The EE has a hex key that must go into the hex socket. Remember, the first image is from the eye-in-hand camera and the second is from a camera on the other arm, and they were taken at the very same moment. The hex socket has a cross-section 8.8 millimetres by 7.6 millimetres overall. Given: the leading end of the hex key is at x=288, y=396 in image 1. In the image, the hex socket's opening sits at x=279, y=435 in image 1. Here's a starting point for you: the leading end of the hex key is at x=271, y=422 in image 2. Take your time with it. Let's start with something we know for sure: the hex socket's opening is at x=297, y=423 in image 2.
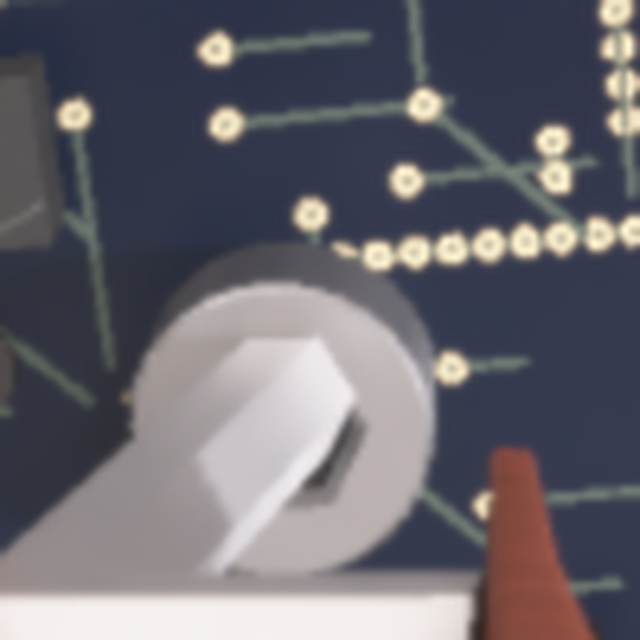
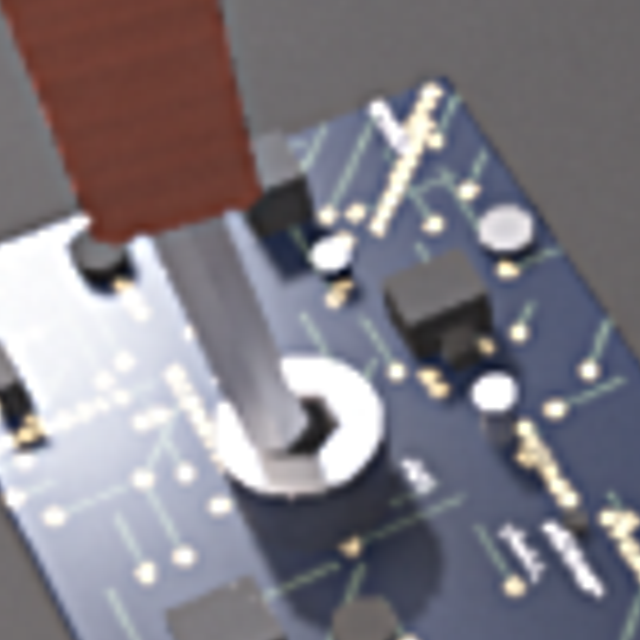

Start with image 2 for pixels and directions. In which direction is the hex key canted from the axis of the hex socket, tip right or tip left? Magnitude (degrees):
right, 4°

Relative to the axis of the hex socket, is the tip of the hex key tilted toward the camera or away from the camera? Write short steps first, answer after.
If it were straight, the hex key would be seen about 40° from end-on
It's seen about 32° from end-on
Its tail end leans 40 - 32 = 8° toward the camera, so its tip points away from the camera
So: away

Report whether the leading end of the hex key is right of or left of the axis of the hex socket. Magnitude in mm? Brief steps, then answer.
Tip at x=271, y=422, hex socket at x=297, y=423
Gap along the axis ≈ 0.7 mm
Pushed straight in, it lands at x=272, y=426
Its miss has a component of 24.8 px left
Scale that way ≈ 9.27 px/mm
Offset = 24.8 / 9.27 = 2.7 mm
So: left, 2.7 mm

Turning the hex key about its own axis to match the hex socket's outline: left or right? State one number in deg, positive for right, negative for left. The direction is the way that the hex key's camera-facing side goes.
3

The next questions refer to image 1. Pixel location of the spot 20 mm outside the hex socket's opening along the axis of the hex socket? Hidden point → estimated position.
x=255, y=542

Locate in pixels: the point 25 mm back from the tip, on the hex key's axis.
x=192, y=492

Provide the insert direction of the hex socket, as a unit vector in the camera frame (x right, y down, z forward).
[0.03, -0.35, 0.94]

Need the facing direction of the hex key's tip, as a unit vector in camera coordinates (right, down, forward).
[0.17, -0.27, 0.95]

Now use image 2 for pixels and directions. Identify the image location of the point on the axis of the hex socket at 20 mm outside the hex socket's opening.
x=261, y=295

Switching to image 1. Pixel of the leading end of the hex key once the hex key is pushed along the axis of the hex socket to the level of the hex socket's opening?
x=289, y=392

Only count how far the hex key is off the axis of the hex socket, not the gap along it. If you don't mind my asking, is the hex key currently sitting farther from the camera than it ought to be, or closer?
closer

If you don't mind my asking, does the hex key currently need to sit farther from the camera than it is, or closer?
farther
